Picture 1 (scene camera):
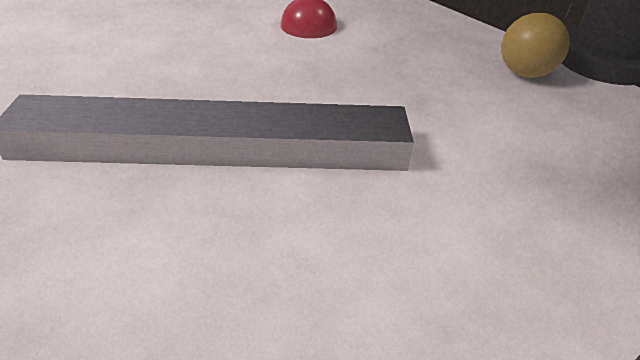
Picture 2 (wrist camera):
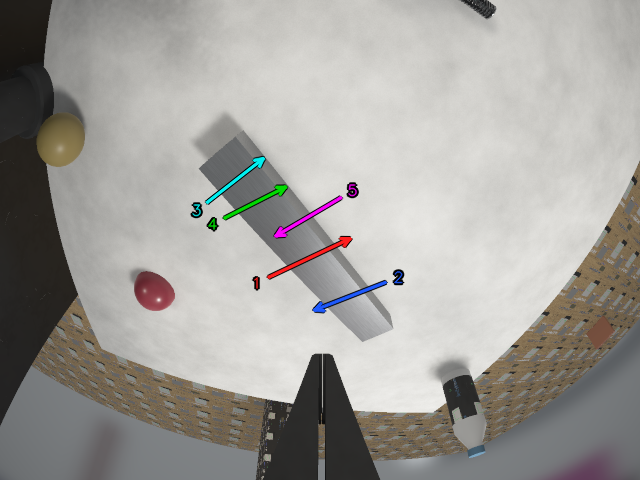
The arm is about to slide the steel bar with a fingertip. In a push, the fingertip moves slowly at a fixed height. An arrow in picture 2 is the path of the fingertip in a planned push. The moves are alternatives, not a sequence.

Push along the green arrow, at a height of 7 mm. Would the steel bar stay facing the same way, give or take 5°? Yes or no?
No

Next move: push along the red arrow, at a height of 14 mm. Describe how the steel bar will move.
It slides, and turns clockwise by about 25° (seen from above).

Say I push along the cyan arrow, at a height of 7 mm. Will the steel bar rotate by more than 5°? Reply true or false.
true
